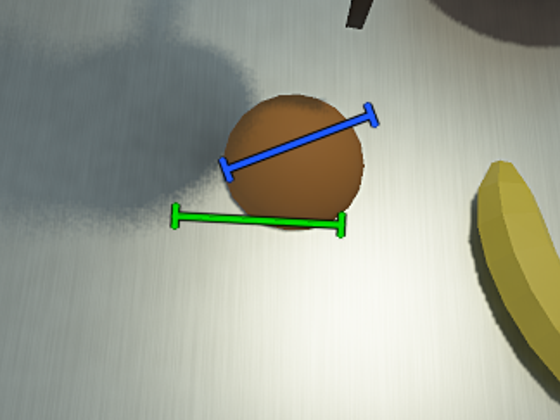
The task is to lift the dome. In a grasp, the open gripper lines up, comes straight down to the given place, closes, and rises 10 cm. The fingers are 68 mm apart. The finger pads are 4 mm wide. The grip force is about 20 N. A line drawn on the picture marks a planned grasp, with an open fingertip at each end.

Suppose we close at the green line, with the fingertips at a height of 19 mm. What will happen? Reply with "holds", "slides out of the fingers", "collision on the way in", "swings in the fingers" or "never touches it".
never touches it
